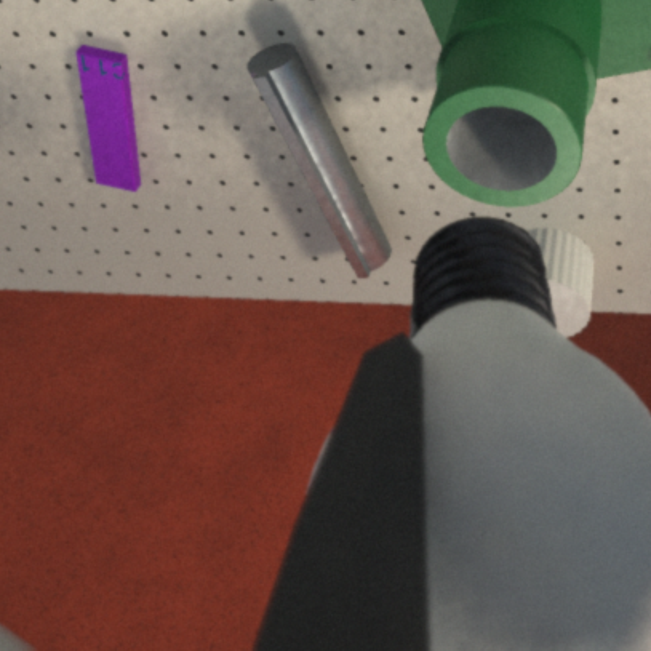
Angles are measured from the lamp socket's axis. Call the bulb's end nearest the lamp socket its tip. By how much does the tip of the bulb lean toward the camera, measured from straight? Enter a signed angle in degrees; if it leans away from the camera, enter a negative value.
-14°

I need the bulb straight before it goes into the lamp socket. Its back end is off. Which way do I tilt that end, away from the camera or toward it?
Away from the camera.

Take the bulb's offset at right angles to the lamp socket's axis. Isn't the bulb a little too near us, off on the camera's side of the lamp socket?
Yes

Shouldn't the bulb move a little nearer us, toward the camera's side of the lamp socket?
No

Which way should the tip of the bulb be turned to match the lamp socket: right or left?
Right

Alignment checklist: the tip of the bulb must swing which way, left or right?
right
